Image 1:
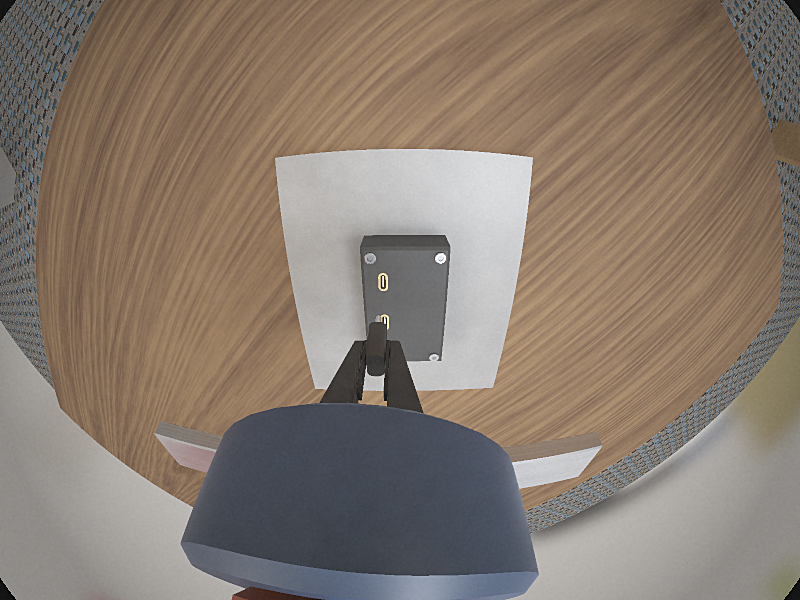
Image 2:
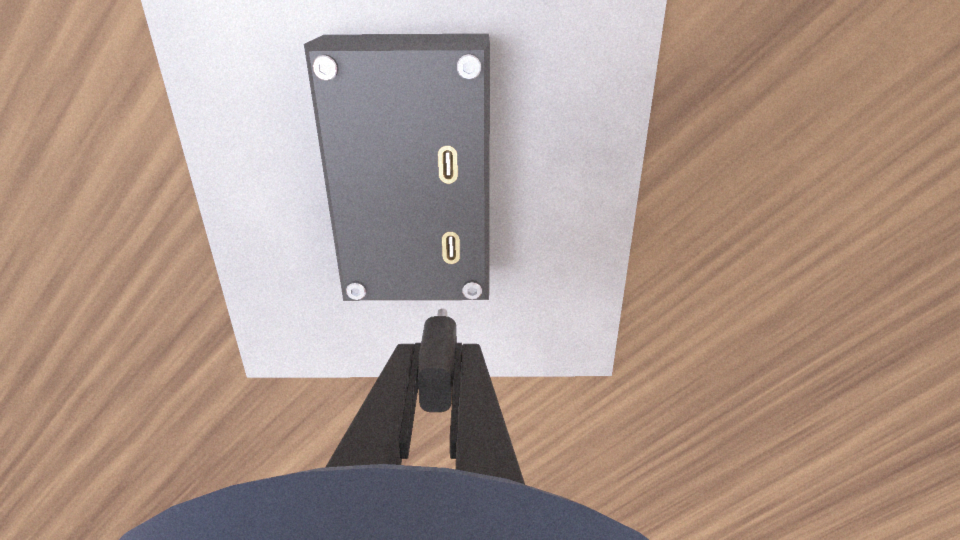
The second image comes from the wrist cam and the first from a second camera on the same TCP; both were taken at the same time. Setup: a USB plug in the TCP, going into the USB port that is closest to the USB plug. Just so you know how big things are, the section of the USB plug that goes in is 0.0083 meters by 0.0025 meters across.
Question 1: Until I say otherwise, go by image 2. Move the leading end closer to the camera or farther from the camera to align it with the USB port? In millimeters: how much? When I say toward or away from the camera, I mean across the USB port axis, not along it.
0.0 mm

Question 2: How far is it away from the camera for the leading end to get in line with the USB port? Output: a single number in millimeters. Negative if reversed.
0.0

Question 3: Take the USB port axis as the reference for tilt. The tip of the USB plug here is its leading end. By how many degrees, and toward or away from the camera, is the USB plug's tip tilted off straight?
4 degrees, away from the camera.

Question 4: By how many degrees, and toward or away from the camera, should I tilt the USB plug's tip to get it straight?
4 degrees, toward the camera.

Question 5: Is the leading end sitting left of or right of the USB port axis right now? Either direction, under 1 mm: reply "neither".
neither
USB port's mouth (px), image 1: x=383, y=282
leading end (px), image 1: x=379, y=322
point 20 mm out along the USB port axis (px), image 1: x=381, y=300
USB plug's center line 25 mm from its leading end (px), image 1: x=375, y=363
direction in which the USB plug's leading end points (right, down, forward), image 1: [0.00, -0.55, 0.84]
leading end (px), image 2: x=442, y=322
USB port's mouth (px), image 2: x=450, y=248
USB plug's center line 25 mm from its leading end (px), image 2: x=435, y=386
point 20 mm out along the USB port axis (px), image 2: x=447, y=281
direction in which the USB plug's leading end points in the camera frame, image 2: [0.00, -0.44, 0.90]
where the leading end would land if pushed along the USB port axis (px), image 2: x=450, y=247
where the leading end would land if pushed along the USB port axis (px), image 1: x=383, y=282
